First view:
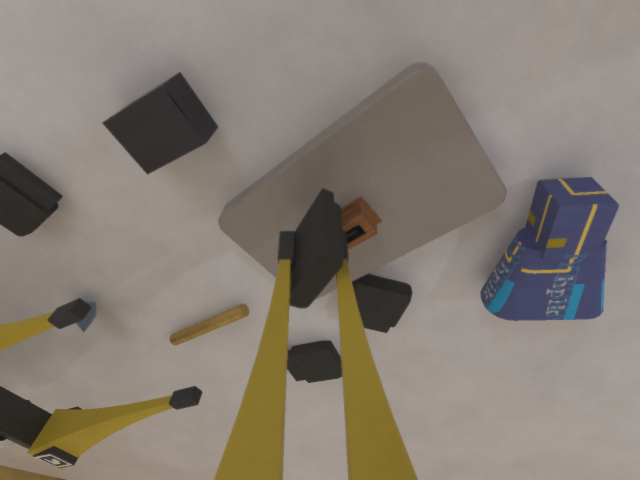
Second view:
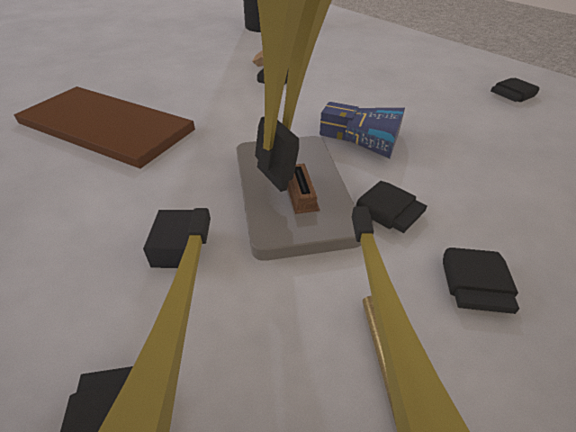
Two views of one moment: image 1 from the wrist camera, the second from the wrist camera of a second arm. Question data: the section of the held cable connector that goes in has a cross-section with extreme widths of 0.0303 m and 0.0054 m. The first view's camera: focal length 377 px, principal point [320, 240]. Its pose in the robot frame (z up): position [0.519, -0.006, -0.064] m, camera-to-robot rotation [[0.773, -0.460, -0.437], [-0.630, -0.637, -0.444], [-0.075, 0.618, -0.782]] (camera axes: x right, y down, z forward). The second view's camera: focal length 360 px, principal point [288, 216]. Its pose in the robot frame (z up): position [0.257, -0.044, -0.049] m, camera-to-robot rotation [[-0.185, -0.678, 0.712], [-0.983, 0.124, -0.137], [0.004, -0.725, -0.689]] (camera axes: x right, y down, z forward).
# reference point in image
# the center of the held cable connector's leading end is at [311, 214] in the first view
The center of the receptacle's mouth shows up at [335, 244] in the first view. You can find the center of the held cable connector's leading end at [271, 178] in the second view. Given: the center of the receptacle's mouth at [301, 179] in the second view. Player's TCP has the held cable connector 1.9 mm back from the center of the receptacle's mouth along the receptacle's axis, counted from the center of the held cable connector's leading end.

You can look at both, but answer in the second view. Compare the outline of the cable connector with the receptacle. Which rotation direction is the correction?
Clockwise

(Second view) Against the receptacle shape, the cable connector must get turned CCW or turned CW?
CW

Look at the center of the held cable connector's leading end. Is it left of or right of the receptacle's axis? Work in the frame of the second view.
left

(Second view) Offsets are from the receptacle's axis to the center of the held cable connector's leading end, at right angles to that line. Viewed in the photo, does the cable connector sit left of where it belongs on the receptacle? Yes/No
Yes

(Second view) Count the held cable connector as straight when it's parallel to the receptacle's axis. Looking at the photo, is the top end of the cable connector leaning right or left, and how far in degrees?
Right, 9°

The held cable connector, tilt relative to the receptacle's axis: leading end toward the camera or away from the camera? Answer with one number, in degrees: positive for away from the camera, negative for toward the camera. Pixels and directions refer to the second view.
-1

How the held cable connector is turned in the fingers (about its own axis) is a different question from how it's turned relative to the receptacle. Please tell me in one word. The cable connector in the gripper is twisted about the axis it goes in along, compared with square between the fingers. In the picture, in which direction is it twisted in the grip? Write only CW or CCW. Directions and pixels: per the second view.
CW

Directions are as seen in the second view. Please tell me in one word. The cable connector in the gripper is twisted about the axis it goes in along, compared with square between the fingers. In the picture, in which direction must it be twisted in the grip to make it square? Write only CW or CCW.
CCW

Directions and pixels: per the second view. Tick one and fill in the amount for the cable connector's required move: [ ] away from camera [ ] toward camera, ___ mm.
Away from camera, 1 mm

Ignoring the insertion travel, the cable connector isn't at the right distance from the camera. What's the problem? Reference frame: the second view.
It's too close to the camera.
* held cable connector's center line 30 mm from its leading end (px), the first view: [312, 267]
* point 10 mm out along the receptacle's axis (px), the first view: [334, 258]
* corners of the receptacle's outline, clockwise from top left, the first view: [305, 255], [358, 224], [366, 233], [313, 262]
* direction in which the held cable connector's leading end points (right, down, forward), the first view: [-0.02, -0.71, 0.70]
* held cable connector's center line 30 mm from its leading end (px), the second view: [277, 139]
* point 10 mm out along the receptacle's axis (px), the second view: [301, 167]
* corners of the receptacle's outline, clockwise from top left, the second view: [292, 167], [300, 166], [310, 193], [301, 194]
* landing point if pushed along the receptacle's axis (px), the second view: [271, 180]
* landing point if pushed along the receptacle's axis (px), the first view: [312, 212]

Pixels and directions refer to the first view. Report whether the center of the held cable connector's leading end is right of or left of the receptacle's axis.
left

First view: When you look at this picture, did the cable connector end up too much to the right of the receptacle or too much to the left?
left
